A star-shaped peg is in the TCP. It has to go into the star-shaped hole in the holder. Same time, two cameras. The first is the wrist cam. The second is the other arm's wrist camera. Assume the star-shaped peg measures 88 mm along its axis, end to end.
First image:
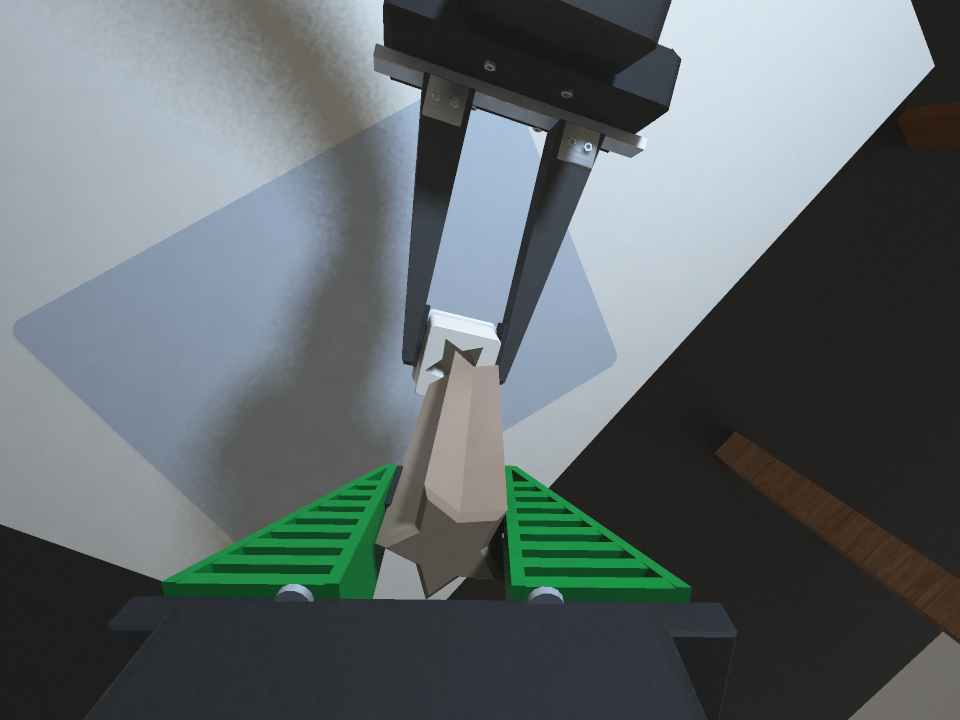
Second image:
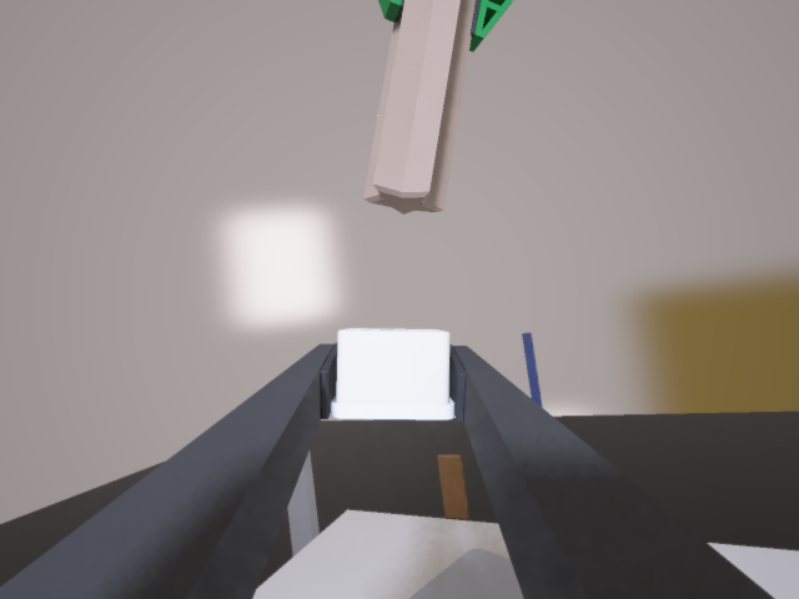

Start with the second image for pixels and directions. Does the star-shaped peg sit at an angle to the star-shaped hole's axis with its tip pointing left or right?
left

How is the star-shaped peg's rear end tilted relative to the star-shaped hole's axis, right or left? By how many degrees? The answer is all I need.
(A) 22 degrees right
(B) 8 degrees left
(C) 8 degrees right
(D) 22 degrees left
C

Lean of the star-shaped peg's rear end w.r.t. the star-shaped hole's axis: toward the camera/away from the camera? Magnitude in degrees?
away, 1 degree

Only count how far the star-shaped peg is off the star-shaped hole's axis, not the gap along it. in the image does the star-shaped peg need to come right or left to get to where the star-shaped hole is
left

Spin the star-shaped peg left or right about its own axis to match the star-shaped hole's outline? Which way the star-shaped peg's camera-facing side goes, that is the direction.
right

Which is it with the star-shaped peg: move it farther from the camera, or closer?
Move it farther from the camera, 7 mm.
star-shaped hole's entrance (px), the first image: (457, 367)
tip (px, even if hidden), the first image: (467, 384)
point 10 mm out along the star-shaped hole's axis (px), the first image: (459, 375)
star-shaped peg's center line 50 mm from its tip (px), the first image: (458, 450)
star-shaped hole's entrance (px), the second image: (394, 330)
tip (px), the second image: (402, 204)
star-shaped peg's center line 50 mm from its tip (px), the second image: (427, 51)
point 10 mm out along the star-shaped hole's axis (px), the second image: (394, 299)
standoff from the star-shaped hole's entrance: 0.039 m
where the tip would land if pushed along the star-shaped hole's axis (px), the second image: (400, 330)
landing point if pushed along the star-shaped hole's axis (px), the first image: (458, 351)
